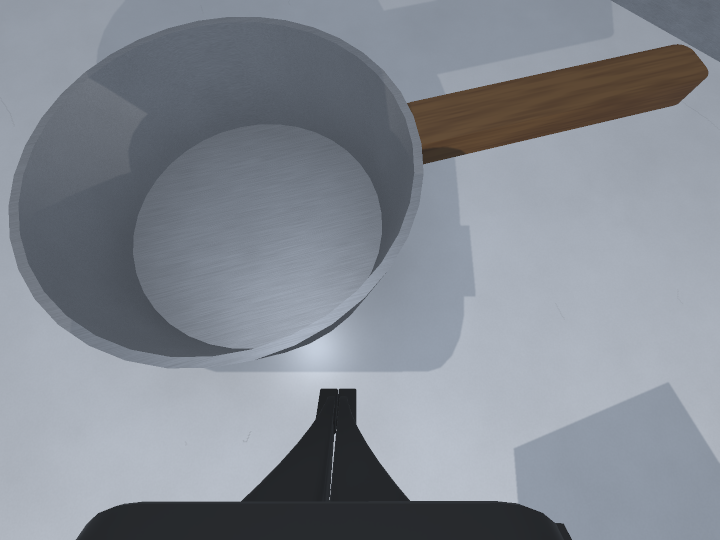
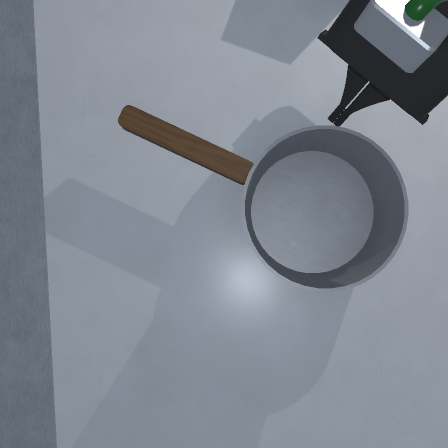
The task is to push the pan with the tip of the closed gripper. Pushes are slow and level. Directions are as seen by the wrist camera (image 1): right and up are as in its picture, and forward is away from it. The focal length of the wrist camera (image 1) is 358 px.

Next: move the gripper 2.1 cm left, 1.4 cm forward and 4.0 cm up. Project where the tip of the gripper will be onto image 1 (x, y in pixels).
(294, 298)

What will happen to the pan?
It slides along with almost no turn.

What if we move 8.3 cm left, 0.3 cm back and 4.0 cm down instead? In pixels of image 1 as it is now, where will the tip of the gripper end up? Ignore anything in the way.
(138, 494)

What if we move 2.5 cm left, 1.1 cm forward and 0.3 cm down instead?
(285, 393)

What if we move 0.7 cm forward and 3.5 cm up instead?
(339, 311)
